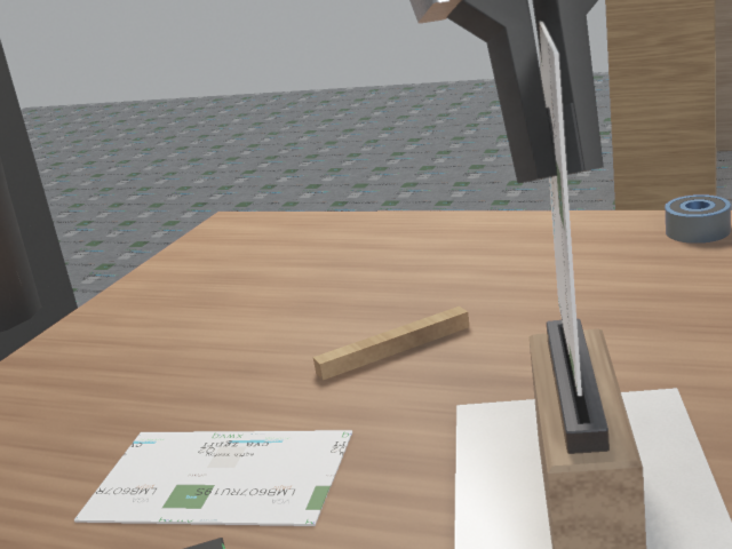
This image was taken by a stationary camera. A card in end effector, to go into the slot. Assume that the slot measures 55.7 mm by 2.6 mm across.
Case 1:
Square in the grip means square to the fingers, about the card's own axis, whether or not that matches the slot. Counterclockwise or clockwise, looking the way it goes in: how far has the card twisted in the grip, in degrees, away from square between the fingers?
clockwise, 16 degrees
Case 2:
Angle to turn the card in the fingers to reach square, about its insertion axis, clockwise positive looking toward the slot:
-16°
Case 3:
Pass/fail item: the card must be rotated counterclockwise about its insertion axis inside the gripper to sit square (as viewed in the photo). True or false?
True
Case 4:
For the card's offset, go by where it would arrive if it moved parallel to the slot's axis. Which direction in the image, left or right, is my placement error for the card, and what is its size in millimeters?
Left, 0.8 mm
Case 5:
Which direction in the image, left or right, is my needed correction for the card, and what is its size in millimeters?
Right, 0.8 mm
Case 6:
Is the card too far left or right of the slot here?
left
